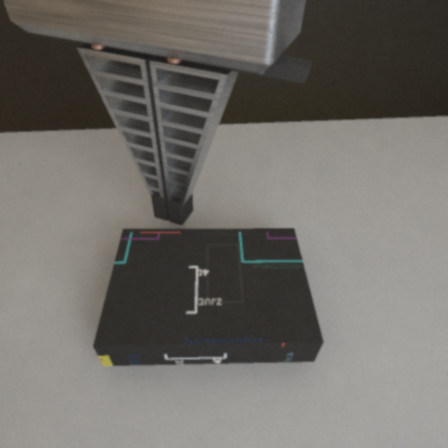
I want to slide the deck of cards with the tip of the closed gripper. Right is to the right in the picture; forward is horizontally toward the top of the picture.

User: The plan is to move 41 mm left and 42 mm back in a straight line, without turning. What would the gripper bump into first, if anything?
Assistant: The deck of cards
